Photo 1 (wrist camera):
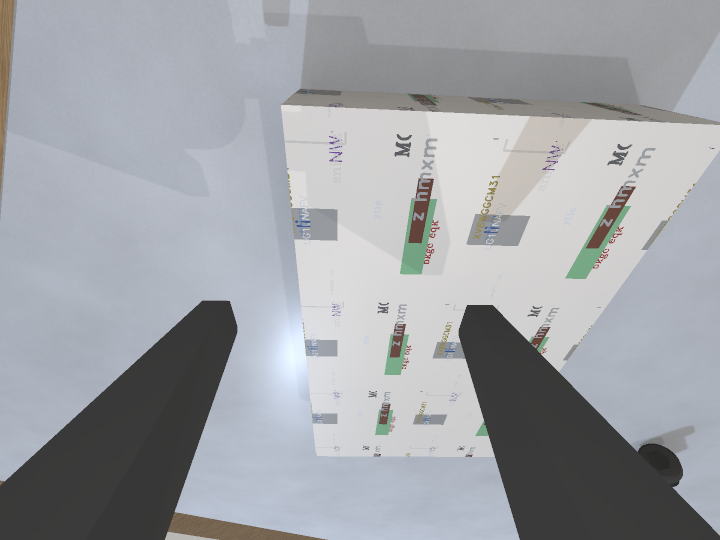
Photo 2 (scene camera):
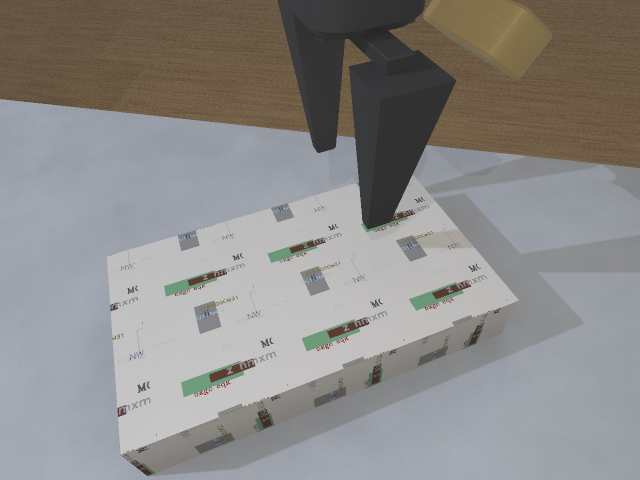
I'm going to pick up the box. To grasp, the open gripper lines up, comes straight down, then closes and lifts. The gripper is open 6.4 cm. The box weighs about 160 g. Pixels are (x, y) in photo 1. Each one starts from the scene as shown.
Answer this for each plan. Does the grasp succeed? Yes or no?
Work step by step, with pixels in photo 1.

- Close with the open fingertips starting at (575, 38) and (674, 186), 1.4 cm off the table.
Way in: clear.
The fingers overlap it by 1.8 cm from their tips.
They meet a corner or a slope.
That's too steep for friction to hold.
Answer: No

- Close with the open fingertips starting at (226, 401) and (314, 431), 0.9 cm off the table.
Way in: clear.
Between the pads: nothing. They close 1.0 cm to the side of it.
Answer: No
